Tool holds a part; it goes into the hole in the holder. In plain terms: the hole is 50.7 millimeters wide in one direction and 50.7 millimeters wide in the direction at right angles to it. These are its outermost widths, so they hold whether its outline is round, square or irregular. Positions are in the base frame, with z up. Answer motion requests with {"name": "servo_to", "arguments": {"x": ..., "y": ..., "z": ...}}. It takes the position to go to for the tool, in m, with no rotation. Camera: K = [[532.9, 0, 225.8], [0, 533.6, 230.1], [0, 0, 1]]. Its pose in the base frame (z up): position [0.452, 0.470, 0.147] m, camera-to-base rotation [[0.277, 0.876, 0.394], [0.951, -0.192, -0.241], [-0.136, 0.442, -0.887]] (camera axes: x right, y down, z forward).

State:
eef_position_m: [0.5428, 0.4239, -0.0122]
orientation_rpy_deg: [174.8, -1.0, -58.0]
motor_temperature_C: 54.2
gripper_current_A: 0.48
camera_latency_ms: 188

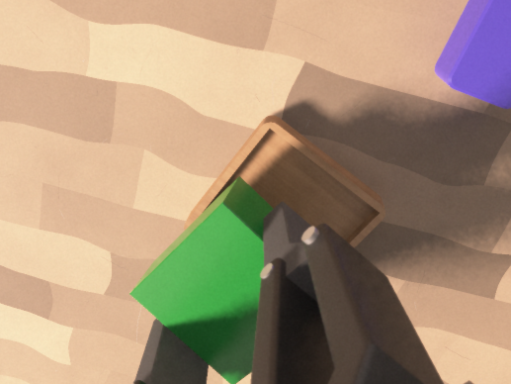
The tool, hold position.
{"name": "servo_to", "arguments": {"x": 0.5428, "y": 0.4239, "z": -0.0122}}
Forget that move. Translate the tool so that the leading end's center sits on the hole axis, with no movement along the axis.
{"name": "servo_to", "arguments": {"x": 0.5323, "y": 0.4407, "z": -0.0122}}
